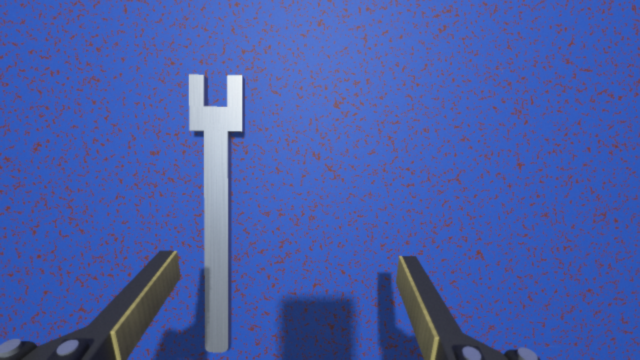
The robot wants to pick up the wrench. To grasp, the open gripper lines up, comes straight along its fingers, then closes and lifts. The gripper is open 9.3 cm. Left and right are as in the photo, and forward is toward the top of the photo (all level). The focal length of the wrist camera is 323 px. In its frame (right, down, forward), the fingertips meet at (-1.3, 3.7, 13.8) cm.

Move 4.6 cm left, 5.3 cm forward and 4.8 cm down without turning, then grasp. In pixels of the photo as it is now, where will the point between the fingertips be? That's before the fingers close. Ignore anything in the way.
(213, 146)

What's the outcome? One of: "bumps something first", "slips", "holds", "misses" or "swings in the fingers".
holds

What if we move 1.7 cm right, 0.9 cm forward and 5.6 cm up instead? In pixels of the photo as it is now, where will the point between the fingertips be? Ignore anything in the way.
(337, 305)

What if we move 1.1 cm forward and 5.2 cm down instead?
(295, 218)
